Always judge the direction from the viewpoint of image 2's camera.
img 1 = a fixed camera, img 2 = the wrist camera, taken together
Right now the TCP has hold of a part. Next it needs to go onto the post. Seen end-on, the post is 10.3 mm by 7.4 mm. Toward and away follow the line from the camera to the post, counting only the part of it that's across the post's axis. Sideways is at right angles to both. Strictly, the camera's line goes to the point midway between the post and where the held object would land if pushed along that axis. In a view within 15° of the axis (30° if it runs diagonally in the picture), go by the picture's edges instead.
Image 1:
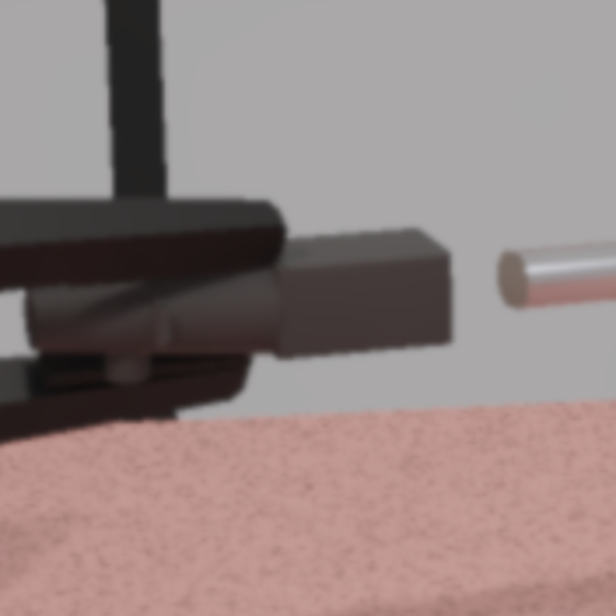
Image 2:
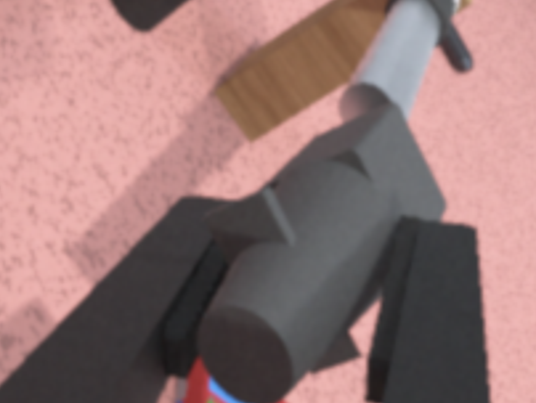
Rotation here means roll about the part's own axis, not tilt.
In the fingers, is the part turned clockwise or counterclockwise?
Counterclockwise
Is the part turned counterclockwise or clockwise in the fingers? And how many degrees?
Counterclockwise, 30.6°
